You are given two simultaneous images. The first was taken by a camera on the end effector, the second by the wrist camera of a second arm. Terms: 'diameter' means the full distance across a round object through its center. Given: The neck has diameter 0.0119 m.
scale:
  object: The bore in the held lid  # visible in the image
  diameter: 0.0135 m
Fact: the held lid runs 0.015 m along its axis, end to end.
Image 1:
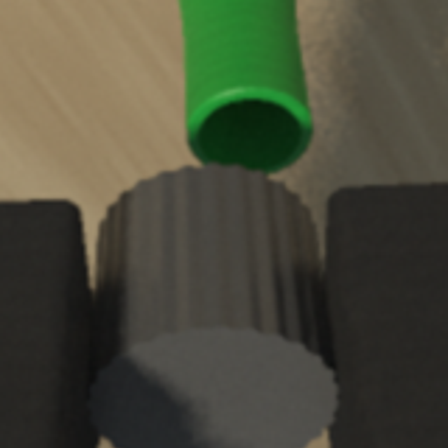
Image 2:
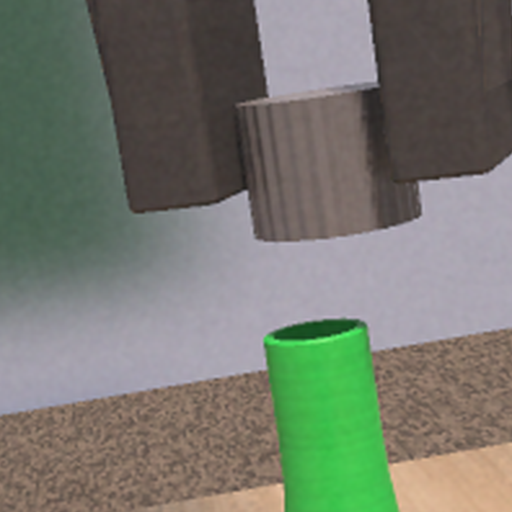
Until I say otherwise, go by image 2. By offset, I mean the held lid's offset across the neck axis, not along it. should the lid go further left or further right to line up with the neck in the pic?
further left
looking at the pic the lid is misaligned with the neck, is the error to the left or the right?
to the right
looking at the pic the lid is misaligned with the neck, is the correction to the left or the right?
to the left
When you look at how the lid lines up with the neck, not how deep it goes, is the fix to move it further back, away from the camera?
Yes
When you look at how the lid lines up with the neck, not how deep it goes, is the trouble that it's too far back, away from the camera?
No
